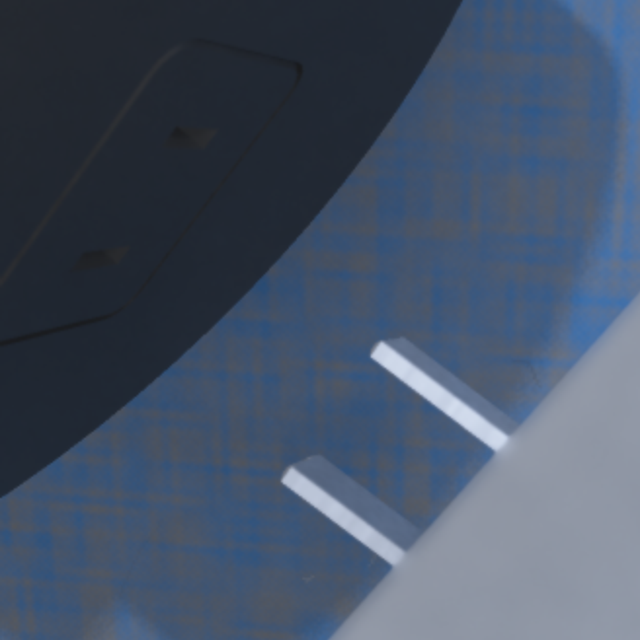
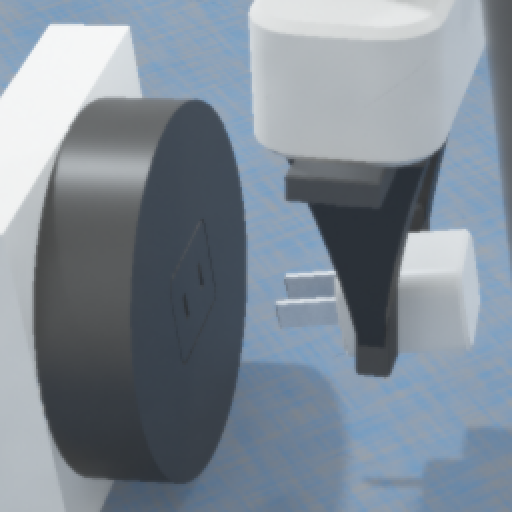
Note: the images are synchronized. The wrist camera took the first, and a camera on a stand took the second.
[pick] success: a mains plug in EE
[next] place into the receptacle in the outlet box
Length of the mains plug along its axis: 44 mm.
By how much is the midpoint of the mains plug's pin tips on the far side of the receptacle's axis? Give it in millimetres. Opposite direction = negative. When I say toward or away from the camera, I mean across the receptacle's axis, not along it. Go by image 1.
+1
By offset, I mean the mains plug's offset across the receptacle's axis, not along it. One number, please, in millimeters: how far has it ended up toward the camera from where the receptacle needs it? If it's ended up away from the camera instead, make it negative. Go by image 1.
-1 mm
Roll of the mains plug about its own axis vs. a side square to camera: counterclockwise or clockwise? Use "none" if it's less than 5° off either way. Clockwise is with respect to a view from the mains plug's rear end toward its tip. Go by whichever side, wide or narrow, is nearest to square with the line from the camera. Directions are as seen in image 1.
Counterclockwise
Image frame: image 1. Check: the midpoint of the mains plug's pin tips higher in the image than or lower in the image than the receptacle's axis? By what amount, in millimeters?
Lower, 2 mm
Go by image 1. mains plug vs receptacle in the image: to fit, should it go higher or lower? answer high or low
high
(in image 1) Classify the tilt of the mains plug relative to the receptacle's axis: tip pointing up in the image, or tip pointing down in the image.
Down
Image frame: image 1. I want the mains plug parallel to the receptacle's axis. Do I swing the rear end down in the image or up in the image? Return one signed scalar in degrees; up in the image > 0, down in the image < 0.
-4
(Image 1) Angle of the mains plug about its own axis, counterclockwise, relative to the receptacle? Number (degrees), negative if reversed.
-6
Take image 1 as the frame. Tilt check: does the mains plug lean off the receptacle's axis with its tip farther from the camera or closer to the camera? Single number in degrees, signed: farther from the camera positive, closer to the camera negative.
+5
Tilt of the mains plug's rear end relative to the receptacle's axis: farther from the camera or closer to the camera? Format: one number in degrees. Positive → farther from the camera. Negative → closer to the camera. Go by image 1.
-5
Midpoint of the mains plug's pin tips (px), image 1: (340, 405)
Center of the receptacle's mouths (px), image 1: (145, 199)
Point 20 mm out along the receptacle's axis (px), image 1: (337, 366)
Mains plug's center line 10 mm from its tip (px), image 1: (437, 478)
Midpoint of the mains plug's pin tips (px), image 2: (281, 301)
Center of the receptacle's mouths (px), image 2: (193, 291)
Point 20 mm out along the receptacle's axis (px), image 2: (275, 294)
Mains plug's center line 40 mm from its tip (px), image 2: (452, 290)
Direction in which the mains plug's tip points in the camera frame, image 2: [-0.98, 0.07, 0.17]
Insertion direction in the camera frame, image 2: [-0.98, -0.04, 0.22]
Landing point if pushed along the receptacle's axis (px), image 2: (190, 297)
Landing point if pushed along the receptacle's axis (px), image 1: (128, 222)
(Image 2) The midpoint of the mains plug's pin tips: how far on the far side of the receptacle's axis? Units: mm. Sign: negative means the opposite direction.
-2
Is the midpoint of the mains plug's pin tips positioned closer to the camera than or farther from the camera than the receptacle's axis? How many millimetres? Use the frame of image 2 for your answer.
Closer, 2 mm
